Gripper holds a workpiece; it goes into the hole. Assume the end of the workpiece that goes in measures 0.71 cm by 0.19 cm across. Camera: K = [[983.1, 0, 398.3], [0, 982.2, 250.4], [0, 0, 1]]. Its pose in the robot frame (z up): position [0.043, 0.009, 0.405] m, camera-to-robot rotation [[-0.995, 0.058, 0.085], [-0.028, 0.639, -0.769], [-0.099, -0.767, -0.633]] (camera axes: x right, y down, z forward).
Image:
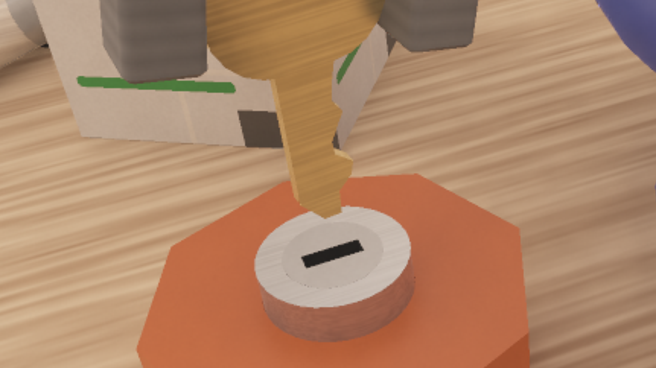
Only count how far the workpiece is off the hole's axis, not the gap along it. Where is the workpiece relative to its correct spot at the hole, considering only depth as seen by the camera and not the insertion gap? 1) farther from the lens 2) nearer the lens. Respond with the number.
2
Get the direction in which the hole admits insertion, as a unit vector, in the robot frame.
[0.00, 0.00, -1.00]
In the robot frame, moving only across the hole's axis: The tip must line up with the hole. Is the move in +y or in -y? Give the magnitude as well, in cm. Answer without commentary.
0.7 cm -y
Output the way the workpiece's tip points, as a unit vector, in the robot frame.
[0.00, 0.00, -1.00]
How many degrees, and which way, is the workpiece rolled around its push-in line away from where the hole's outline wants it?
6° counterclockwise.
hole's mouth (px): [332, 253]
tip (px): [330, 211]
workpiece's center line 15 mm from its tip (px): [309, 98]
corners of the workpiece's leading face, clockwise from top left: [318, 210], [335, 204], [342, 212], [325, 219]
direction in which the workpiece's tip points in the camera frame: [0.10, 0.77, 0.63]
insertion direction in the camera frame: [0.10, 0.77, 0.63]
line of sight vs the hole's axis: 51°
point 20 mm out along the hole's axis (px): [307, 120]
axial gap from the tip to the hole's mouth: 1.2 cm
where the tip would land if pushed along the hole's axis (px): [344, 290]
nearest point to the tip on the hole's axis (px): [318, 176]
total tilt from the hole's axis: 0°
